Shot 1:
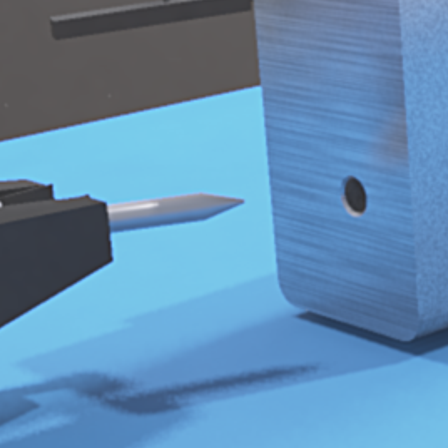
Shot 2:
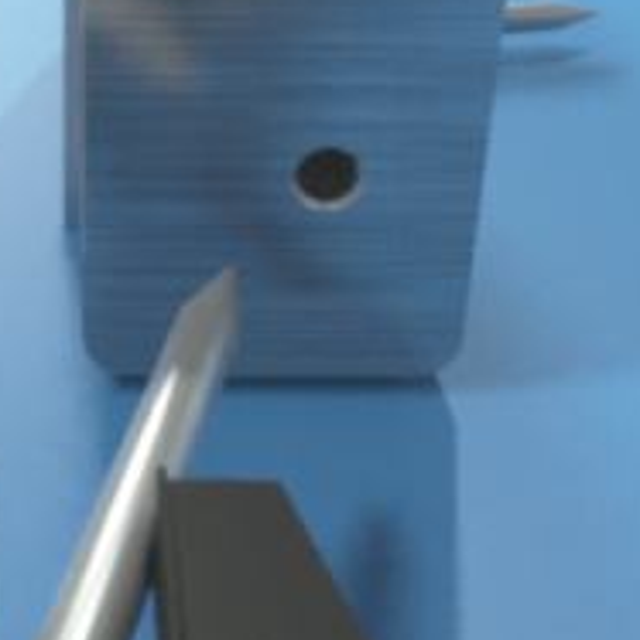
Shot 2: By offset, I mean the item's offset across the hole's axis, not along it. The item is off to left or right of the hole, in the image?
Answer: Left
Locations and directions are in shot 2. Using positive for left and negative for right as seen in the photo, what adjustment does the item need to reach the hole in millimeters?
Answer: -11 mm
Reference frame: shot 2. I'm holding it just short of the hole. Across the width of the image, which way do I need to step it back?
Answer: To the right.
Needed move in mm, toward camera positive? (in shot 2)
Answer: -4 mm
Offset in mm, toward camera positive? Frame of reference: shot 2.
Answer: 4 mm
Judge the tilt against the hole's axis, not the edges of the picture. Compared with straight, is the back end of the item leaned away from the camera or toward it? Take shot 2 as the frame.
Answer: Toward the camera
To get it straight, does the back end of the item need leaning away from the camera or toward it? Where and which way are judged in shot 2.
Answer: Away from the camera
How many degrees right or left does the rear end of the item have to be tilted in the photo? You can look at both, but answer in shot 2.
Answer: 20° right.
